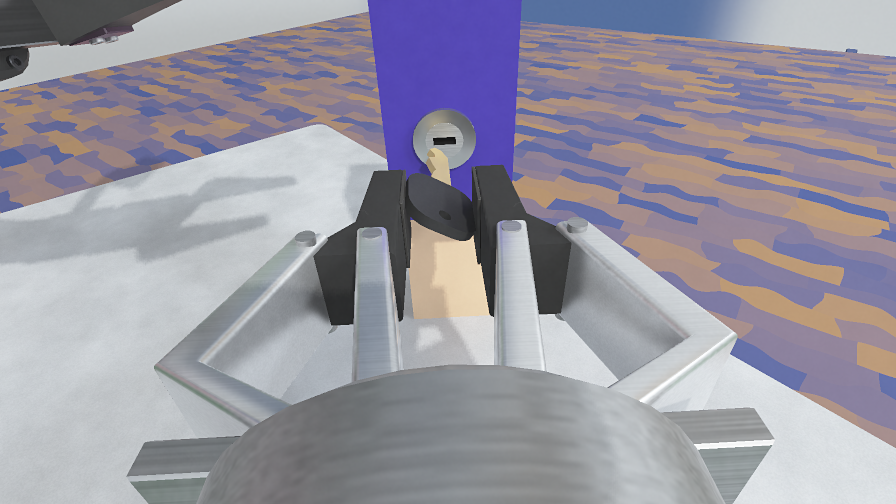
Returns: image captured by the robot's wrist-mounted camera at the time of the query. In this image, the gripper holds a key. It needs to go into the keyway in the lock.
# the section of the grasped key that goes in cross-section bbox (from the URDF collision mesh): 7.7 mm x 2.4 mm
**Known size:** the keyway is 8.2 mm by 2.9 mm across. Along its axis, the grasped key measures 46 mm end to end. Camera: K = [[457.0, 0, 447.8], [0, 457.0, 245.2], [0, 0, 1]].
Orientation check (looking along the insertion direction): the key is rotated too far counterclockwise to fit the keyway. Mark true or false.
False

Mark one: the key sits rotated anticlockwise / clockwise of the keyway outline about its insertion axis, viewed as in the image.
clockwise

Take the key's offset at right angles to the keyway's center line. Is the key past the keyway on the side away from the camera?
Yes

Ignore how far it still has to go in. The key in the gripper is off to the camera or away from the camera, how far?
Away from the camera, 1.3 mm.

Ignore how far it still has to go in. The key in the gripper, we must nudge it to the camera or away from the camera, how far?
To the camera, 1.3 mm.

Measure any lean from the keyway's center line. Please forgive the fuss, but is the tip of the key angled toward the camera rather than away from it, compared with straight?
Yes

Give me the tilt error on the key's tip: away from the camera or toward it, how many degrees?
Toward the camera, 3°

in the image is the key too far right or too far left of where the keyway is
too far left

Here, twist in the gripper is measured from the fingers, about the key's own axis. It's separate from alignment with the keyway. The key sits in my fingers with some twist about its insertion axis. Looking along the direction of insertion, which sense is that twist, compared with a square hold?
Clockwise

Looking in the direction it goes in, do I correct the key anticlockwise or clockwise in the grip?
anticlockwise

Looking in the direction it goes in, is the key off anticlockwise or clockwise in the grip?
clockwise
